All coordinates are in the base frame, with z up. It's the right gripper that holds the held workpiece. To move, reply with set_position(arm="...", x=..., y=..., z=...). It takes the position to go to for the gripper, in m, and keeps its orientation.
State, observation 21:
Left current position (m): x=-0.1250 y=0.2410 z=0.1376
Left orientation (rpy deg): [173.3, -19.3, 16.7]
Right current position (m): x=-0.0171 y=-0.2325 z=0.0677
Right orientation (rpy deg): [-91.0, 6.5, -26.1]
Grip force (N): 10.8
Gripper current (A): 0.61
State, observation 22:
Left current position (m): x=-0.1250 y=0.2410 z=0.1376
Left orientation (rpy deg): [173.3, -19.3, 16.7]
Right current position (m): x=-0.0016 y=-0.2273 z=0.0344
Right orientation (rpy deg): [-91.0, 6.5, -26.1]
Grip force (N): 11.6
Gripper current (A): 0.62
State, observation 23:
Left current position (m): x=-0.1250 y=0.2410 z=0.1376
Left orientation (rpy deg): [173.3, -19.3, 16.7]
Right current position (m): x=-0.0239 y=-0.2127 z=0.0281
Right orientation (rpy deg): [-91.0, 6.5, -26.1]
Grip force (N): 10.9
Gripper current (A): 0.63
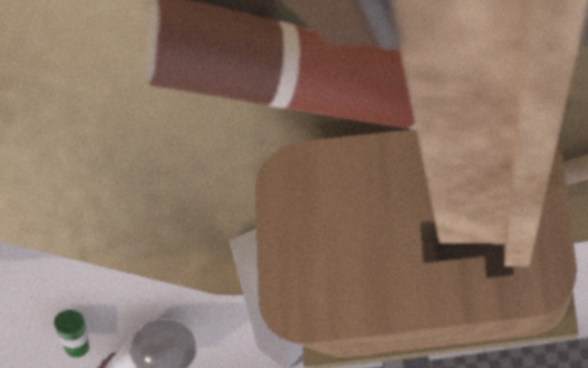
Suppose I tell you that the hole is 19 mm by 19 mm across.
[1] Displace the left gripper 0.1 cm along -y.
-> set_position(arm="left", x=-0.1250, y=0.2400, z=0.1376)
